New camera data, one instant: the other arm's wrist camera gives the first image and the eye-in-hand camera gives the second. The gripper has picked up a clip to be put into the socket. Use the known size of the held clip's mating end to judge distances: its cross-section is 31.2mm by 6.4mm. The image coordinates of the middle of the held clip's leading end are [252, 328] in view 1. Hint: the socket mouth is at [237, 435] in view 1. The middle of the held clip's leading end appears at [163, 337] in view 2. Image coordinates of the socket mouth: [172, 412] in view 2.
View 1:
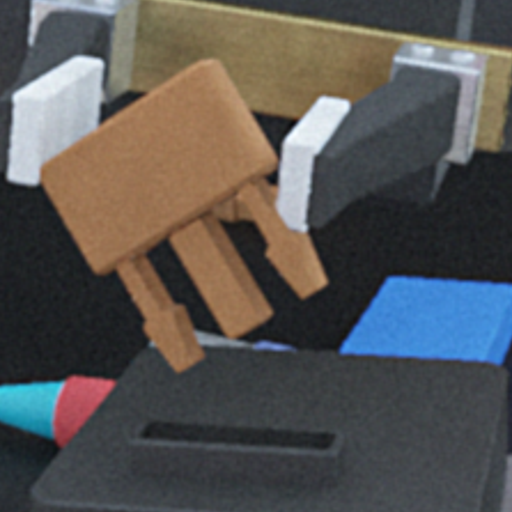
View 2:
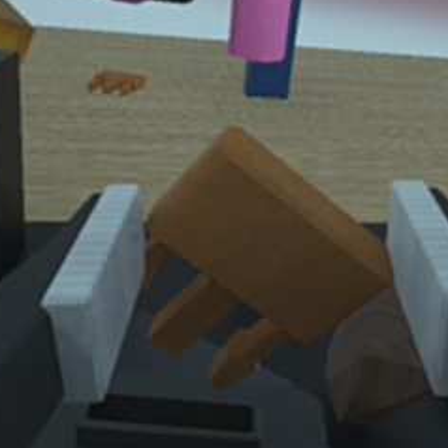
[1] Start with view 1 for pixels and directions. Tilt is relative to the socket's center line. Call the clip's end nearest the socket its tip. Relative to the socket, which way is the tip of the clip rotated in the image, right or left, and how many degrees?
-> Right, 30 degrees
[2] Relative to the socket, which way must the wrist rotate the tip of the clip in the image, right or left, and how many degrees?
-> Left, 30 degrees
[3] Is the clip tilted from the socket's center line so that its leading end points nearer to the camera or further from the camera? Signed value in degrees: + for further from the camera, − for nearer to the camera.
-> -19
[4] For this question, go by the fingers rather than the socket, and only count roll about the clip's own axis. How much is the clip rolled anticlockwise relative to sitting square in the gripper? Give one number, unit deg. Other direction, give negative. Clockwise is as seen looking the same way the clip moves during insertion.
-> -9
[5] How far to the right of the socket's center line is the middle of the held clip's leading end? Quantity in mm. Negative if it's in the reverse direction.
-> 2.7
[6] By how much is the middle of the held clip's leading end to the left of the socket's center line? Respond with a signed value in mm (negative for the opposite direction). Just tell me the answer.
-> -2.7
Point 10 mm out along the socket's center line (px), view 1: [236, 377]
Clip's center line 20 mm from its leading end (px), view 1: [189, 222]
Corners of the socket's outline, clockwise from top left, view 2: [93, 392], [254, 405], [254, 433], [84, 419]
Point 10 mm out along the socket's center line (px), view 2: [175, 371]
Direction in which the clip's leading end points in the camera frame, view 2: [-0.65, 0.63, 0.43]
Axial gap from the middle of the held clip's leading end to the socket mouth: 18.4 mm
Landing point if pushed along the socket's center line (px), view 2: [158, 414]
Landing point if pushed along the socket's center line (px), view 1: [254, 434]
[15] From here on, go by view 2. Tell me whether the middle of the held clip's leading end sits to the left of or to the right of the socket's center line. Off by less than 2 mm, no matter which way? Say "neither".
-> Left
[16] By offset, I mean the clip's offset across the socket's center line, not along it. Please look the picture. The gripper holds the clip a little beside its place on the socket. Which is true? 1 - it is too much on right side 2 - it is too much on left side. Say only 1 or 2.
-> 2
